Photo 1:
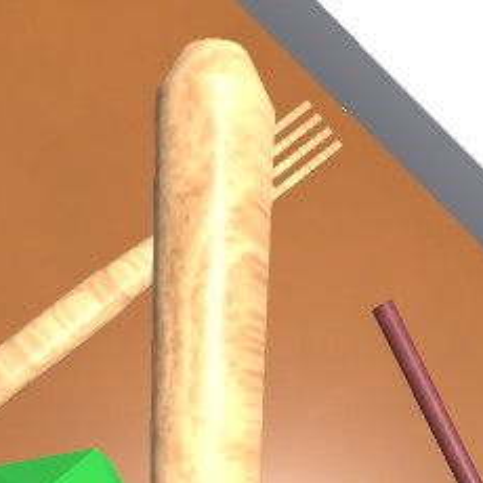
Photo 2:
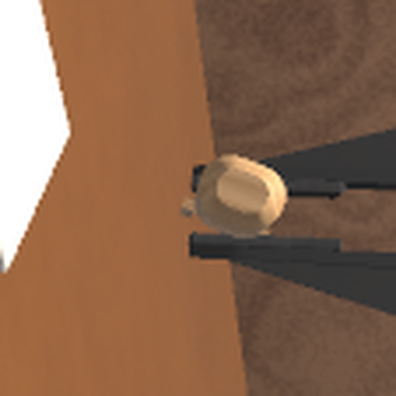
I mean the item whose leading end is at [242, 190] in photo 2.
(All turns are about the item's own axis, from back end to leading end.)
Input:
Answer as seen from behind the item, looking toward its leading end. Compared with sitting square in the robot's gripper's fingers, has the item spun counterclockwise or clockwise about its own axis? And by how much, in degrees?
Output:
Counterclockwise, 18.4°
